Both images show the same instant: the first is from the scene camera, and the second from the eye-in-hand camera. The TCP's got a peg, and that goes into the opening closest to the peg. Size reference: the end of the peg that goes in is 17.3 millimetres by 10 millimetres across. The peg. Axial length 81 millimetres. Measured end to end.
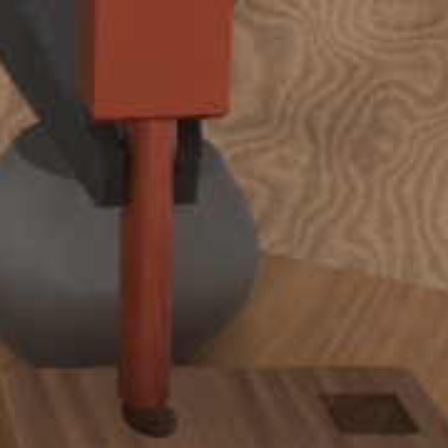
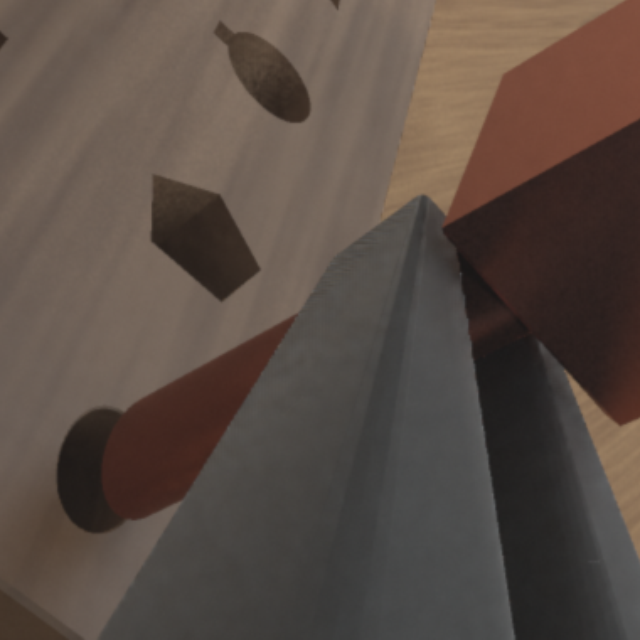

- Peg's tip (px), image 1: (142, 392)
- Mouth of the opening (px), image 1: (149, 415)
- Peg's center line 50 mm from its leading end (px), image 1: (148, 142)
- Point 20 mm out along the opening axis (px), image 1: (160, 325)
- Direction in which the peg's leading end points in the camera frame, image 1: [0.02, 0.91, 0.41]
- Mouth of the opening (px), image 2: (103, 467)
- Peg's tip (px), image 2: (147, 455)
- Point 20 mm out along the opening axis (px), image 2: (222, 379)
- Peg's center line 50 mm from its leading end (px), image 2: (496, 275)
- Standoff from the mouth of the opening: 5 mm
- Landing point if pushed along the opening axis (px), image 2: (116, 477)
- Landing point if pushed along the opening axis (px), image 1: (140, 415)
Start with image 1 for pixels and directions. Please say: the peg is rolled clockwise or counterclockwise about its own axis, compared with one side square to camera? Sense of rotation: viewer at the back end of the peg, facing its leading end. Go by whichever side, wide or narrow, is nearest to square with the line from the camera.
Counterclockwise
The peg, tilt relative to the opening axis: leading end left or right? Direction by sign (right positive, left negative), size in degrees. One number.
5
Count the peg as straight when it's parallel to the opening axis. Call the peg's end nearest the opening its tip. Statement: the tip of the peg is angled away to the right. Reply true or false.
true
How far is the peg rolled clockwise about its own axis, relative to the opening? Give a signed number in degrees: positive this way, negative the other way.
2
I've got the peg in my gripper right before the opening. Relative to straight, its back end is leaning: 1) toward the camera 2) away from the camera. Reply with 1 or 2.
2
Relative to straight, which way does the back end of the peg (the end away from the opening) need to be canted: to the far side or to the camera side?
Camera side
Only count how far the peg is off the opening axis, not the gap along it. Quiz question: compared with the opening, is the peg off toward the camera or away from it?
Toward it
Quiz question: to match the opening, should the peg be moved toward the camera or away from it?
Away from it
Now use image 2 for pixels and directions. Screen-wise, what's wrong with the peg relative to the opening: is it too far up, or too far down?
It's too far down on the screen.
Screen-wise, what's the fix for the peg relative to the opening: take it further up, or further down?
Take it further up on the screen.
